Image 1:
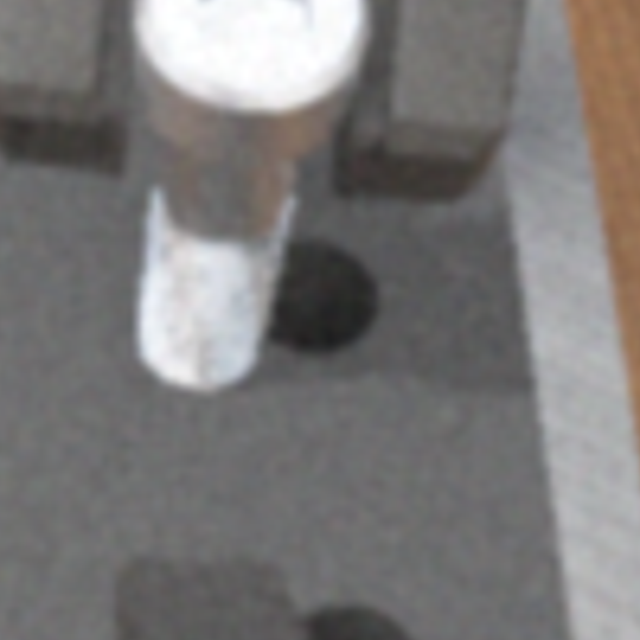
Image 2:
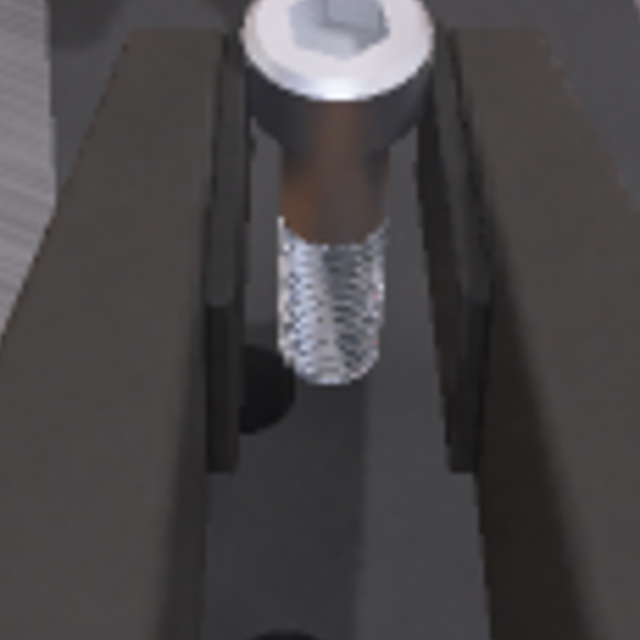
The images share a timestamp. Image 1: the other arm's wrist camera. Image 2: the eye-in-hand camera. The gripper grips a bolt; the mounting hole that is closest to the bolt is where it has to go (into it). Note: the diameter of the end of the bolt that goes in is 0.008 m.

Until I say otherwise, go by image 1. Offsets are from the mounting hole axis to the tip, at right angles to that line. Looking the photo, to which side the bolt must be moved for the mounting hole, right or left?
Right

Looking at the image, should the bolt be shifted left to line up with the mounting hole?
No

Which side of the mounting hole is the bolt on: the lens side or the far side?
the lens side

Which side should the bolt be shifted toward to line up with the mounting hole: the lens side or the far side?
the far side

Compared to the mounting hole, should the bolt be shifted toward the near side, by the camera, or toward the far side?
Toward the far side, 4.5 mm.
